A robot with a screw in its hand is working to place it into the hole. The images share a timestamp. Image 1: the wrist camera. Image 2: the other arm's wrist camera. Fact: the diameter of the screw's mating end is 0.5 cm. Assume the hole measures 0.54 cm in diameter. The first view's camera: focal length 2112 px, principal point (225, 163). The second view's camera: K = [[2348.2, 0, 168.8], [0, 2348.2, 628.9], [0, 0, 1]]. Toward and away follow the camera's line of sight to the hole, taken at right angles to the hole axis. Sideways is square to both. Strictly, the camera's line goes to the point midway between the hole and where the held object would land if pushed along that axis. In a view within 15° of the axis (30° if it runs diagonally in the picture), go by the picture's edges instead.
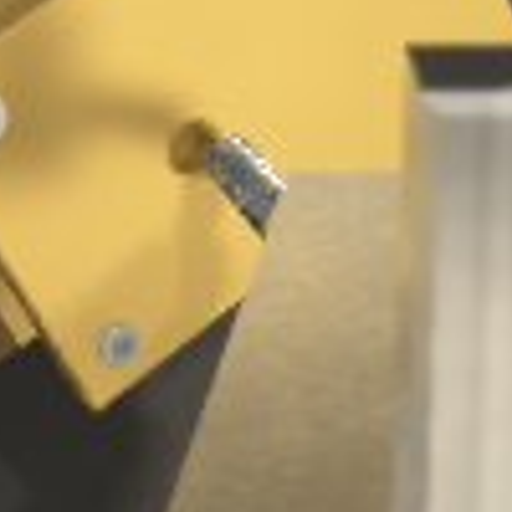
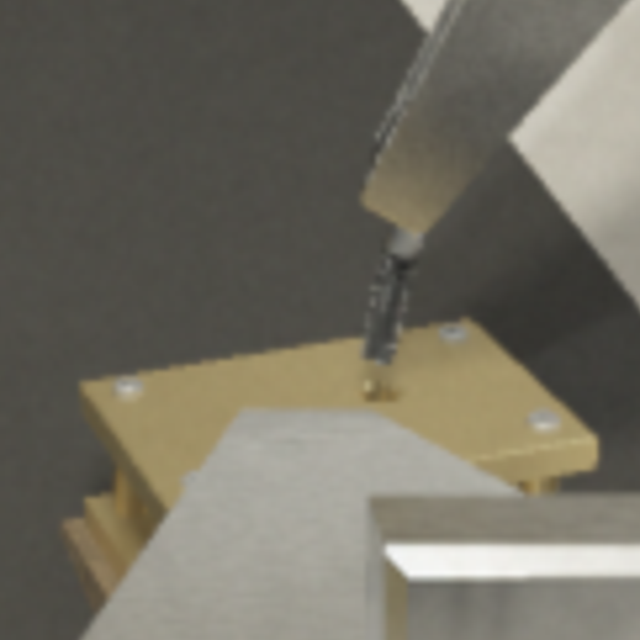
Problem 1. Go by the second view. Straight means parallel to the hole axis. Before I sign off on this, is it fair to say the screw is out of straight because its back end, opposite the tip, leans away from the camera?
Yes
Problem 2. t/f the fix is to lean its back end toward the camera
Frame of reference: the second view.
true
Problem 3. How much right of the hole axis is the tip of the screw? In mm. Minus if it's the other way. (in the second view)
-1
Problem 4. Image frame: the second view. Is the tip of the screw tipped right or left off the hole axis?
left
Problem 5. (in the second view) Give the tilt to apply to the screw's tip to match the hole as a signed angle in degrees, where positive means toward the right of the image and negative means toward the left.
+10°
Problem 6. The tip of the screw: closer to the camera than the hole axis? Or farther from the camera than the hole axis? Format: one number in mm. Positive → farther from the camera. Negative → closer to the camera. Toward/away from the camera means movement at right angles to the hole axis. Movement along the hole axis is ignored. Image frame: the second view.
-1
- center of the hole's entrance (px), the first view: (195, 150)
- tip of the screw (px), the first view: (228, 157)
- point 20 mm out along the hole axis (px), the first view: (299, 212)
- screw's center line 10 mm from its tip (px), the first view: (264, 200)
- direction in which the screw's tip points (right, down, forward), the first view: [-0.34, -0.41, 0.85]
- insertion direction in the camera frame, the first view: [-0.49, -0.29, 0.82]
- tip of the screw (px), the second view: (376, 359)
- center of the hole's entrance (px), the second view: (380, 392)
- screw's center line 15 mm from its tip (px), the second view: (399, 257)
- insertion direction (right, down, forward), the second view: [0.02, 0.85, 0.53]
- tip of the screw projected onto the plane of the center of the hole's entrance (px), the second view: (375, 394)
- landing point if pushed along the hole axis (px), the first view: (201, 141)
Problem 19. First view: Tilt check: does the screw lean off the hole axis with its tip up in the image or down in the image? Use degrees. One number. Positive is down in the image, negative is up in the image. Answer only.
-10
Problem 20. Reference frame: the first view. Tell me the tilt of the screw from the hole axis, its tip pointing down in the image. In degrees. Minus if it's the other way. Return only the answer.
-10
